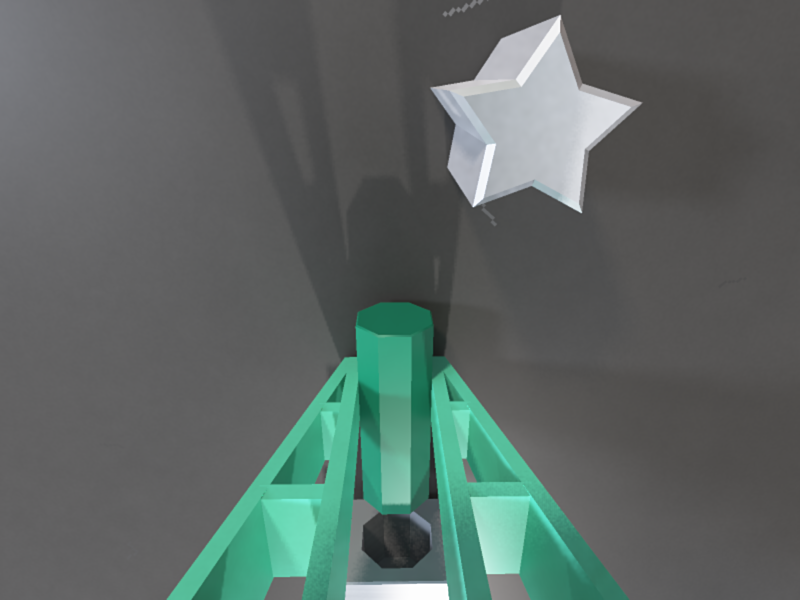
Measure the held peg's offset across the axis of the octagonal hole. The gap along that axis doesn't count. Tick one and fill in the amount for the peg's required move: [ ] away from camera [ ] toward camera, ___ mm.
Toward camera, 4.7 mm
